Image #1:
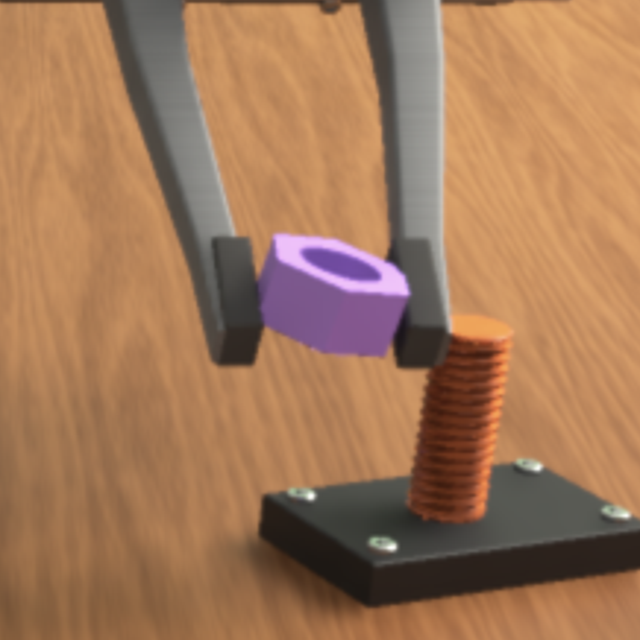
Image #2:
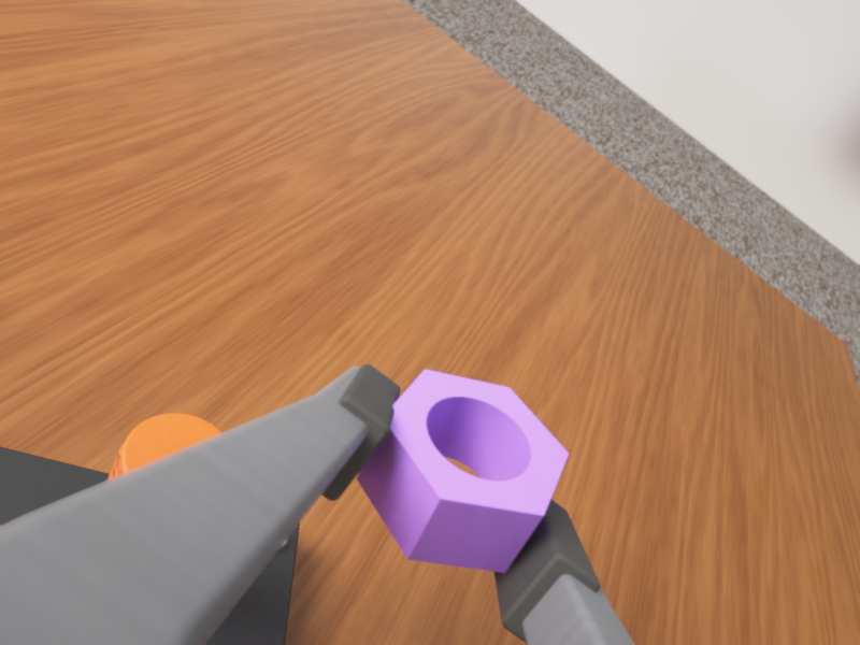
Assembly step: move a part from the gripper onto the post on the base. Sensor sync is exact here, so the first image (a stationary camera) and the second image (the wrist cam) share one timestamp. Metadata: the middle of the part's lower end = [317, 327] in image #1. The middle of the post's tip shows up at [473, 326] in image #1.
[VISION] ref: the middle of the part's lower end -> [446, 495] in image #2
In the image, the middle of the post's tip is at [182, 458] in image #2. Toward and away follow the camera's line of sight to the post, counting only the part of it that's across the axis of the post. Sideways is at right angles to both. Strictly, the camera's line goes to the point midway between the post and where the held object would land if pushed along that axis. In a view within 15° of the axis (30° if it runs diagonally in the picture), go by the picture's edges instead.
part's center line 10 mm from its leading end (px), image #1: [334, 281]
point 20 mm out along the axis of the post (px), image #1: [487, 231]
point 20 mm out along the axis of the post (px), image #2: [227, 370]
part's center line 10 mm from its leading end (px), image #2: [470, 452]
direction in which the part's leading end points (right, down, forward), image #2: [-0.33, 0.78, 0.54]
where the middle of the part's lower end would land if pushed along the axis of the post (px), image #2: [432, 509]
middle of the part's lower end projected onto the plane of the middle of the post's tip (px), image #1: [314, 348]
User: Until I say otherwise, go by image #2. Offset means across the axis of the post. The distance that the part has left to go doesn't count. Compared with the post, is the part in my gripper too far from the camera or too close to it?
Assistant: It's too far from the camera.
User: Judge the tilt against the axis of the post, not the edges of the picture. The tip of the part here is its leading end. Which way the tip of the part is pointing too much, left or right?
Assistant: It points too much to the right.
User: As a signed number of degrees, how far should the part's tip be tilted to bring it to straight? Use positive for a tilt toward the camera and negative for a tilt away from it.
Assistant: -3°
